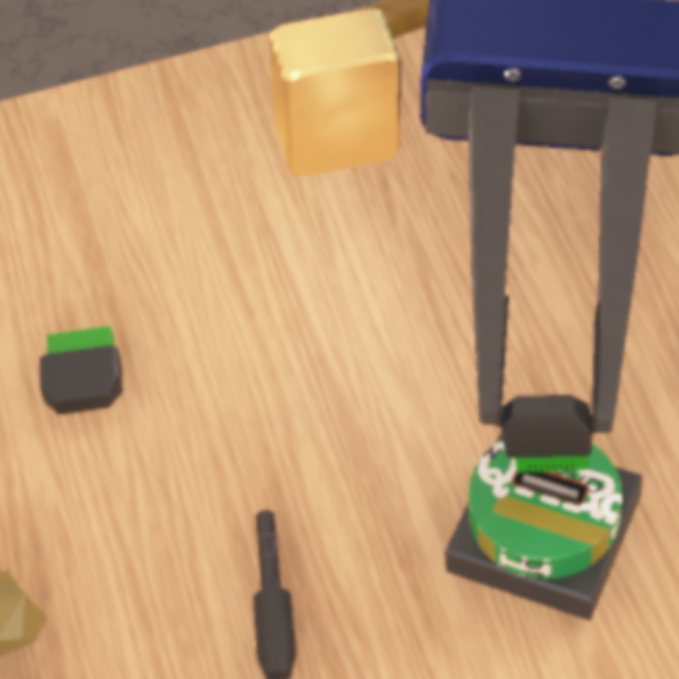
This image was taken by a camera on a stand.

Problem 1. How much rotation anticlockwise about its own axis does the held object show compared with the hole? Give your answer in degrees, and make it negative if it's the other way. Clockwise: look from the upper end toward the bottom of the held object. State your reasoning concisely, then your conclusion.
Across its bottom, its midline runs from (516, 463) to (588, 461)
Matched to the hole, that would run from (519, 453) to (586, 471)
So it's rolled about 18° anticlockwise
=> 18

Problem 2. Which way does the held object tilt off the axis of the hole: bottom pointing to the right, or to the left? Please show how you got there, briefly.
Bottom at (552, 462)
20 mm back along its center line: (546, 423)
If it were straight, that would be at (552, 425)
The difference has a component of 6.4 px to the left
At about 3.38 px/mm, that's 6.4 / 3.38 = 1.9 mm
Its upper end leans asin(1.9 / 20) = 5° that way, so its bottom points to the right
=> Right

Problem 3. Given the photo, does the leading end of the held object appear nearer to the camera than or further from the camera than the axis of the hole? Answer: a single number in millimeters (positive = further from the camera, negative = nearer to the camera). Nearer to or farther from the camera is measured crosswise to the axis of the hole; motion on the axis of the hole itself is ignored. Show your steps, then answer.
Bottom at (552, 462), hole at (550, 484)
Gap along the axis ≈ 8.8 mm
Pushed straight in, it lands at (552, 478)
Its miss has a component of 6.3 px further from the camera
Scale that way ≈ 2.8 px/mm
Offset = 6.3 / 2.8 = 2.2 mm
=> 2.2

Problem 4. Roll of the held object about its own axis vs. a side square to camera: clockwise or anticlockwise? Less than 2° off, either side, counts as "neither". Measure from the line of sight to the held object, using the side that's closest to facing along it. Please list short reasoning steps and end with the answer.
Across its bottom, its midline runs from (516, 463) to (588, 461)
Square to the camera, that would run from (516, 468) to (588, 456)
So it's rolled about 10° clockwise
=> Clockwise

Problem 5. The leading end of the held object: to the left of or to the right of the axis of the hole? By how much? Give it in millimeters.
Right, 0.7 mm

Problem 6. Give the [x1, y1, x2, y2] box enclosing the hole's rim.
[512, 464, 588, 505]

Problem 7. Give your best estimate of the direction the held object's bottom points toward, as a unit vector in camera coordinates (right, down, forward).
[0.11, 0.68, 0.72]
